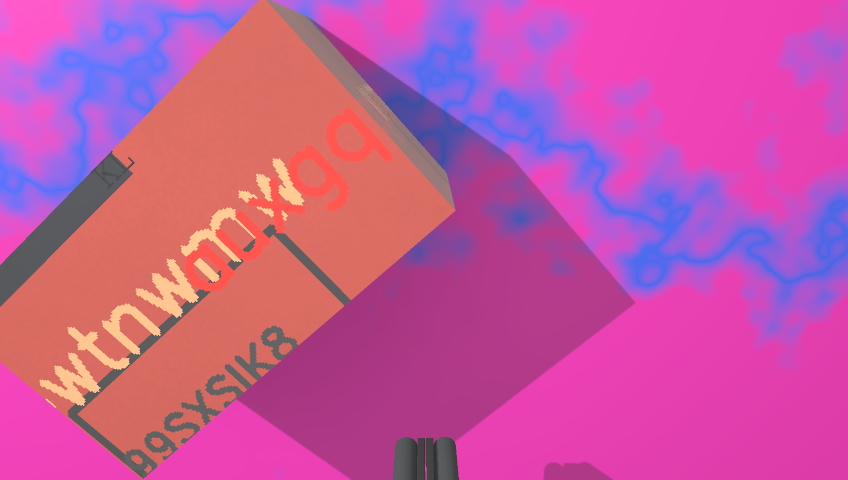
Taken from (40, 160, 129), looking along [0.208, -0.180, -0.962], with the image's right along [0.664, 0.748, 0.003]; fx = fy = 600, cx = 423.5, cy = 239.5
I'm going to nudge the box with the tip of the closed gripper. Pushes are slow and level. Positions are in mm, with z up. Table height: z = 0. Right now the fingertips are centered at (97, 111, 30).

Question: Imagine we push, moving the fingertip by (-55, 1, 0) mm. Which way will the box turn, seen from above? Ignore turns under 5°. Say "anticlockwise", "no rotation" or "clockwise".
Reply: no rotation
